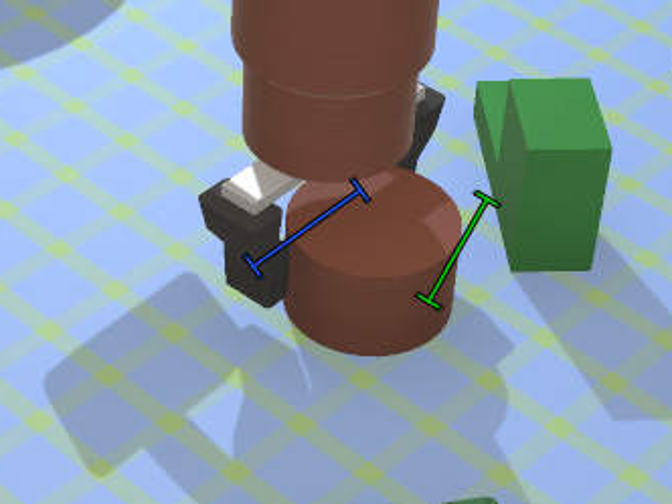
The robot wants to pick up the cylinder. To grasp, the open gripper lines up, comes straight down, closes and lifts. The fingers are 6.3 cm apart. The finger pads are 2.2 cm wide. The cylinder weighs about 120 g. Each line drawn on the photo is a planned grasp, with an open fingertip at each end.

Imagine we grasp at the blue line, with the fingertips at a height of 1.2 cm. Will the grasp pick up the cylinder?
No.
